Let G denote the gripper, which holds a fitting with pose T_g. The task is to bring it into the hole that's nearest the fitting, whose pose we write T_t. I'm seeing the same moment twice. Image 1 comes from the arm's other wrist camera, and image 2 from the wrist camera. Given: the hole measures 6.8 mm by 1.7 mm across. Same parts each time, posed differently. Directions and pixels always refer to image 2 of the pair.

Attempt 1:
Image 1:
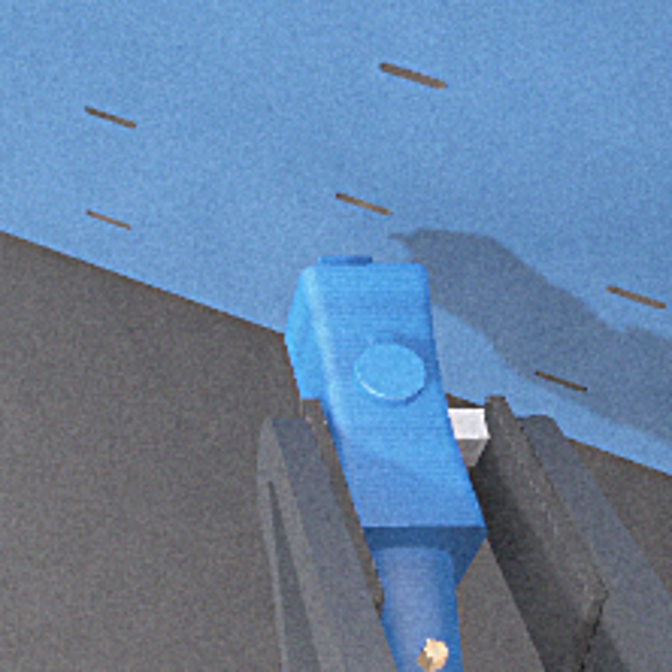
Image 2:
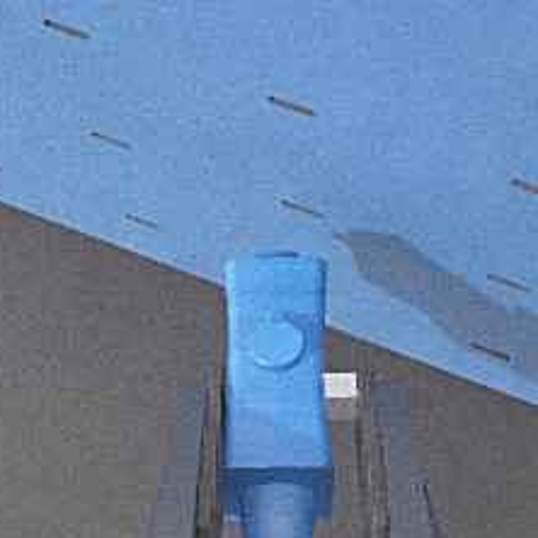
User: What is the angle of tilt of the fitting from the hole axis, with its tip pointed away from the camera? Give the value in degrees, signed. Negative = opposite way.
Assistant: 22

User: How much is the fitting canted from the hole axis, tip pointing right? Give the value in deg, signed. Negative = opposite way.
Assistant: -20

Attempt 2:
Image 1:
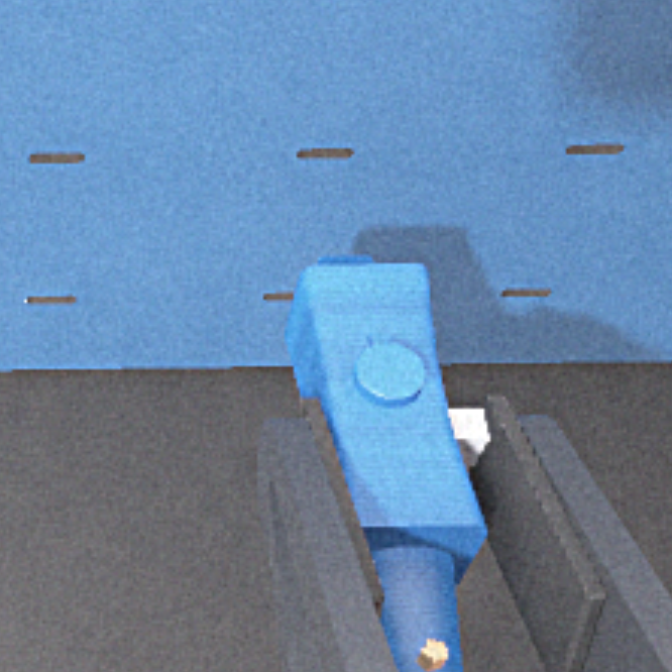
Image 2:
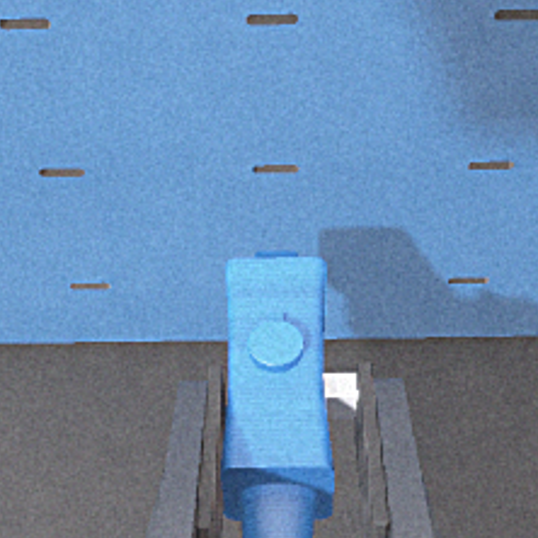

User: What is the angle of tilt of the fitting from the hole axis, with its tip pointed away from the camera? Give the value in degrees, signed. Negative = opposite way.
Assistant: 0

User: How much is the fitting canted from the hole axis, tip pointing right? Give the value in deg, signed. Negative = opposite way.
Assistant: 0

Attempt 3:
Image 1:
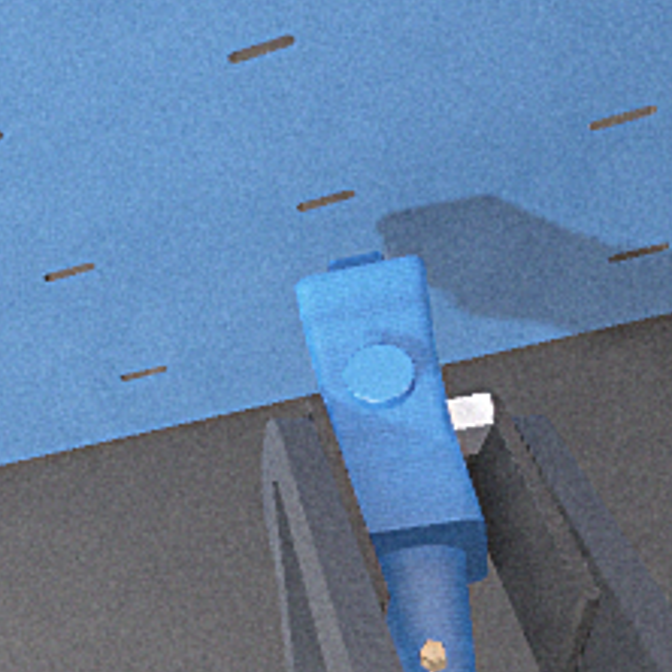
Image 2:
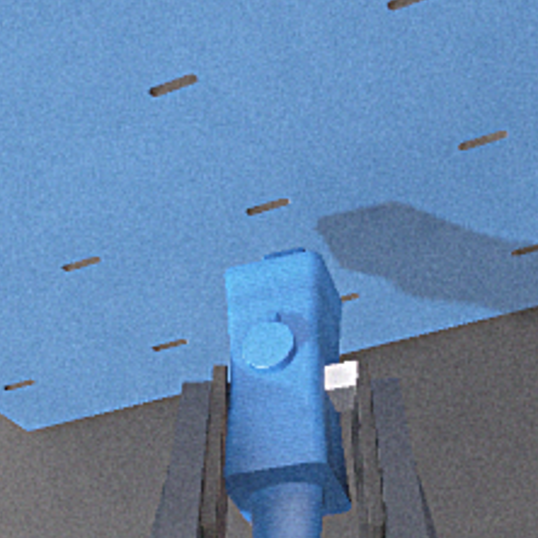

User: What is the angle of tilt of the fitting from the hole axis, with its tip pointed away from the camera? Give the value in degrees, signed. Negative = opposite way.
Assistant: 4

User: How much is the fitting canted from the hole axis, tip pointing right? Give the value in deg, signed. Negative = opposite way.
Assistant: 0

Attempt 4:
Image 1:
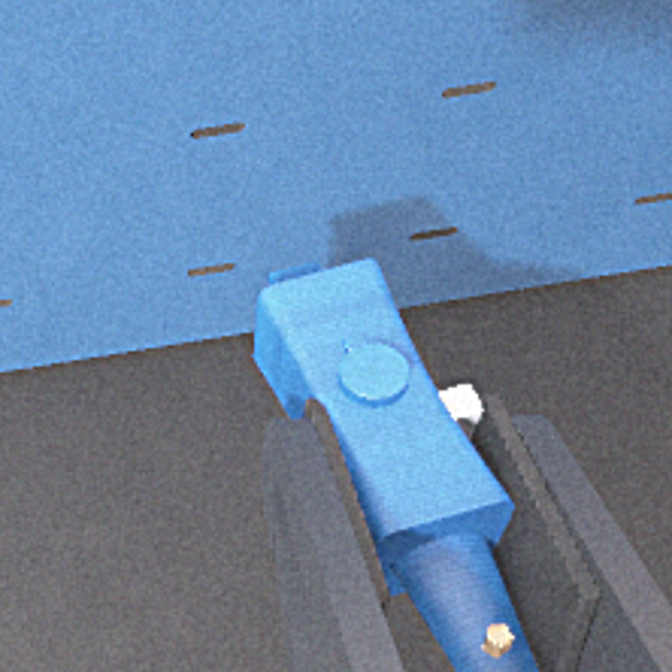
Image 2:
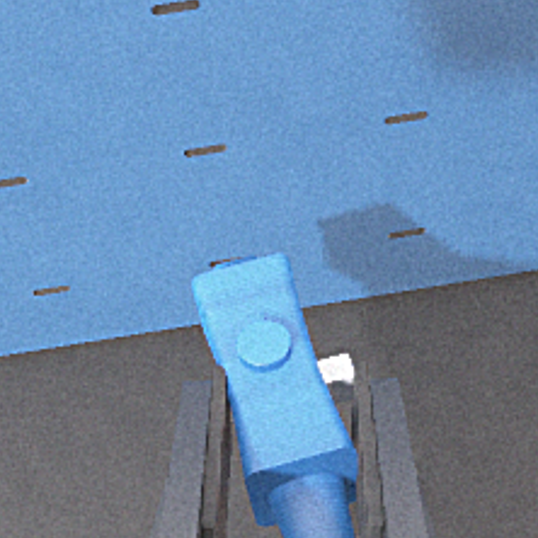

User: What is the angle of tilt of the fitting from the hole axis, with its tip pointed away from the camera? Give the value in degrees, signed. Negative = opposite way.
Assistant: 1

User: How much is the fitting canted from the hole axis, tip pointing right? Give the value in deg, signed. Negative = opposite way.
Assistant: -7

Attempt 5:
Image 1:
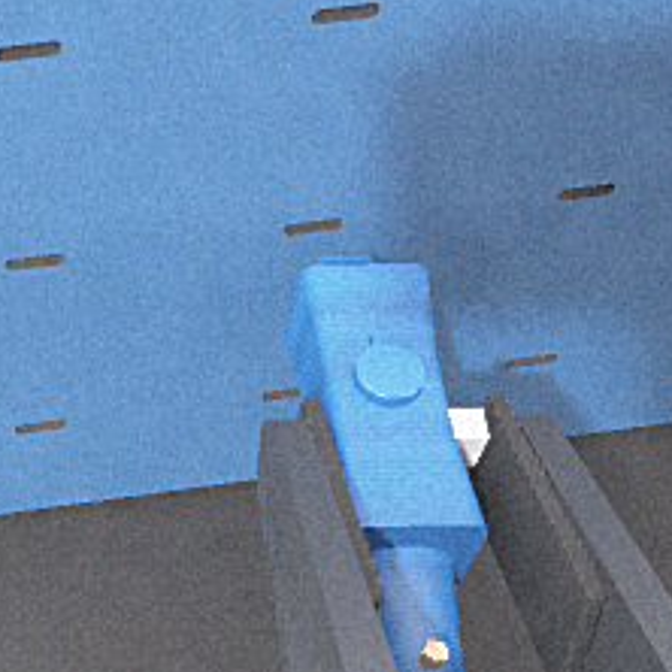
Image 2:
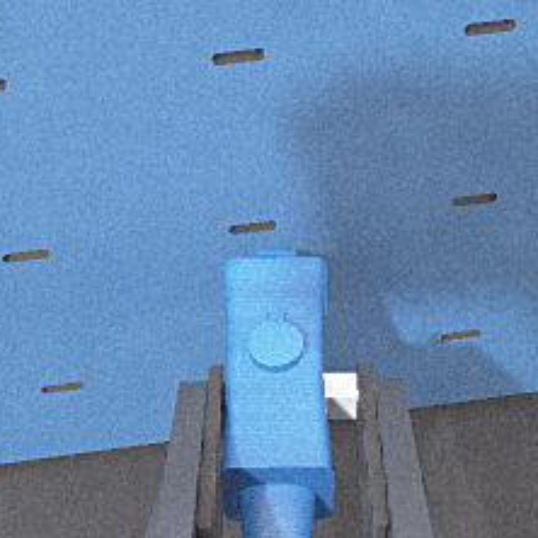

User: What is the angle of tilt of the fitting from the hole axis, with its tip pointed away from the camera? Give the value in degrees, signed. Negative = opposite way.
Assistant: -9

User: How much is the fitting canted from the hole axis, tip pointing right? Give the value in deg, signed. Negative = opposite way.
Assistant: 9
